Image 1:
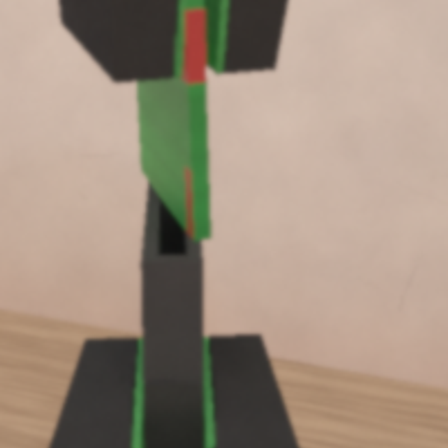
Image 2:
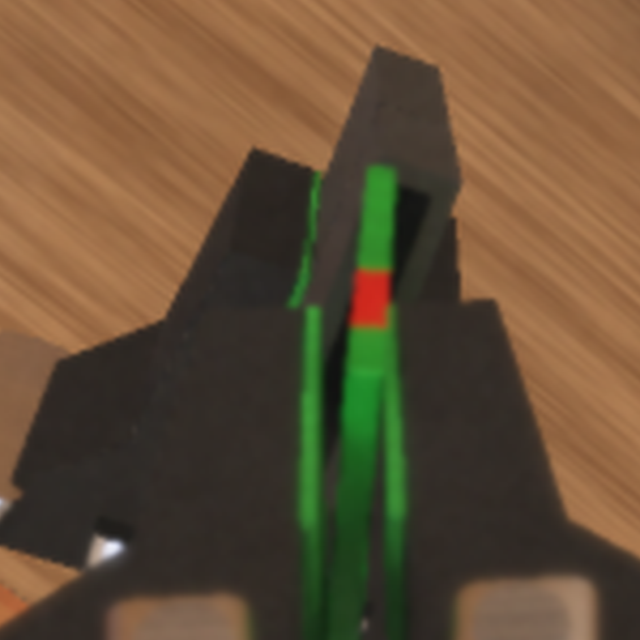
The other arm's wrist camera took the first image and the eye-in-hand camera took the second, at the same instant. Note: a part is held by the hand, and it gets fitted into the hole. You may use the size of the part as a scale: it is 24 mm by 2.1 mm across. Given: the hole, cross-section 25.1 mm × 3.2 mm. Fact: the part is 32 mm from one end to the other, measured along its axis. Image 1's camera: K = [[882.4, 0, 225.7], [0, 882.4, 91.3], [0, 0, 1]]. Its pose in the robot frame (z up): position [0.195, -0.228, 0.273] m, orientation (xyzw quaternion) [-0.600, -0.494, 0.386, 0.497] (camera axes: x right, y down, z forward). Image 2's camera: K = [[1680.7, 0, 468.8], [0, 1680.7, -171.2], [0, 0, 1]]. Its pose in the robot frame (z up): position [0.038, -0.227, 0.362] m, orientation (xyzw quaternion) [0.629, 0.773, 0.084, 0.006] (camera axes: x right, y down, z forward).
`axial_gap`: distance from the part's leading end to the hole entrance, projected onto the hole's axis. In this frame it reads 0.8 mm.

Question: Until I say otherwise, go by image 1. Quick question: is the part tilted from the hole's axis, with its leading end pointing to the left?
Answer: No
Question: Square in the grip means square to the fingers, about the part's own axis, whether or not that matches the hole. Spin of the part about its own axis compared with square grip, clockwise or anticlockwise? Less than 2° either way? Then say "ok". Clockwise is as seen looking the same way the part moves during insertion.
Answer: Clockwise
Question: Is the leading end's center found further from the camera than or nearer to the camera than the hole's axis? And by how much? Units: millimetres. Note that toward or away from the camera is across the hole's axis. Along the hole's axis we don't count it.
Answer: 2.4 mm further
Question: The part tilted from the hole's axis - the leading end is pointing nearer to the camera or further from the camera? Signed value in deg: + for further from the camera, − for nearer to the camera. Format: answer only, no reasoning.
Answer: 3.8
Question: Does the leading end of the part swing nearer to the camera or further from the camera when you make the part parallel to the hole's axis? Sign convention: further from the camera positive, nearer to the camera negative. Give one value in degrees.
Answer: -3.8
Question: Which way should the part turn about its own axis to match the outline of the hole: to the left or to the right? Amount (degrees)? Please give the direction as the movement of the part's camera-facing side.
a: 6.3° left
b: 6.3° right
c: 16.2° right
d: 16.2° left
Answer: d
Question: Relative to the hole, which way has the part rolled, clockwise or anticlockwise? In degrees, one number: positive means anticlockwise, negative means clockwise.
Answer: 16.2
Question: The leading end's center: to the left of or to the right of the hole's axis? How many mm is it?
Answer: 0.1 mm right
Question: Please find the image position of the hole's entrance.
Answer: (172, 215)
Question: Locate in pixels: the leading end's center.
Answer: (172, 202)
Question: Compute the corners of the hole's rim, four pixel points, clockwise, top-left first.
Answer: (160, 184), (184, 183), (186, 254), (157, 255)
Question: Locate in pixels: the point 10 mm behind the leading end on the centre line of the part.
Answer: (169, 126)
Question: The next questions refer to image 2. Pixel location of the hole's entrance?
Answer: (358, 334)
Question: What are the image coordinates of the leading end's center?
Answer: (370, 311)
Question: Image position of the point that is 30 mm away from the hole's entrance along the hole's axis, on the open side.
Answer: (361, 541)
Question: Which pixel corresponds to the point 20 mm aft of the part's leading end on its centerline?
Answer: (358, 449)
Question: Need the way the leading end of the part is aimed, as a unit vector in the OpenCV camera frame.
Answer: [-0.02, -0.18, 0.98]
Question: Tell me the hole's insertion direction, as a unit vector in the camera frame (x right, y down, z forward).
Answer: [-0.07, -0.13, 0.99]
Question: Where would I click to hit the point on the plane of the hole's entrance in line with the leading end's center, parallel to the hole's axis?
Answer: (369, 307)
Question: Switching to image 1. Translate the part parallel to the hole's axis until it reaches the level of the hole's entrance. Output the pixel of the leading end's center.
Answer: (173, 208)
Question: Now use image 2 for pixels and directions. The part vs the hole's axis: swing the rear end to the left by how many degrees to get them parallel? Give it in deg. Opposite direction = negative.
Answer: -3.0
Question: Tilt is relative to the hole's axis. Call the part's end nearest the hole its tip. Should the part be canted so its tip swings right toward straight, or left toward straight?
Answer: Left
